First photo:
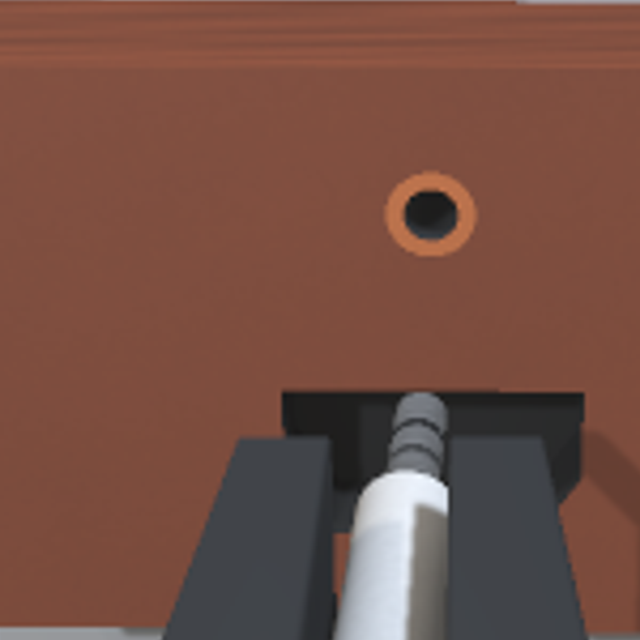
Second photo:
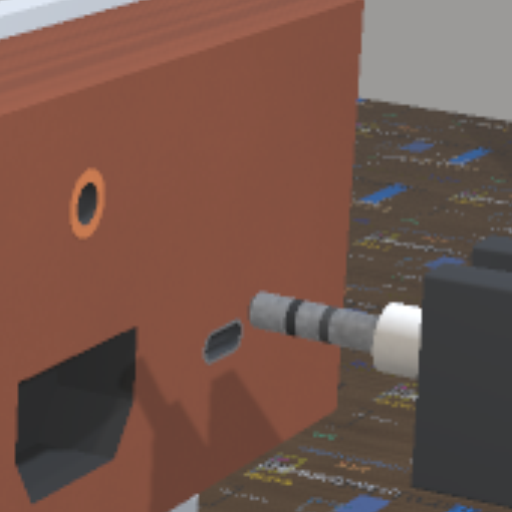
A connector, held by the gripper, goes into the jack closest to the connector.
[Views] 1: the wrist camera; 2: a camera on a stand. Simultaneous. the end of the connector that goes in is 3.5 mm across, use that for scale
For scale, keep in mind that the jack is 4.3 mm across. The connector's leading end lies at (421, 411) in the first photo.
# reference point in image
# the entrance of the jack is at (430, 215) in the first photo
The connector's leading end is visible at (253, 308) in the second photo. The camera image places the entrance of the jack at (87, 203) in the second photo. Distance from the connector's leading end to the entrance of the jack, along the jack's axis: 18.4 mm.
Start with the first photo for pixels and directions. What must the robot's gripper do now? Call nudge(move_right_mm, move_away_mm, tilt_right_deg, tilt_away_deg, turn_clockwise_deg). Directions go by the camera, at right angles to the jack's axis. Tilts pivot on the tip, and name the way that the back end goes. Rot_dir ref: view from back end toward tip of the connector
nudge(-0.7, -7.4, 1, -1, 0)
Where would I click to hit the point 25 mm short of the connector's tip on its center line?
(394, 615)
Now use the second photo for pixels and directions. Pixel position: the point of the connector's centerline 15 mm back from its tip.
(397, 339)
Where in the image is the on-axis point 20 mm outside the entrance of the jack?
(273, 236)
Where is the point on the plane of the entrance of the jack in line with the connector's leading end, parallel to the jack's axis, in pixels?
(83, 277)
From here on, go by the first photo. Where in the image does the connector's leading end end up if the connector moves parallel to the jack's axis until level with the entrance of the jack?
(431, 303)
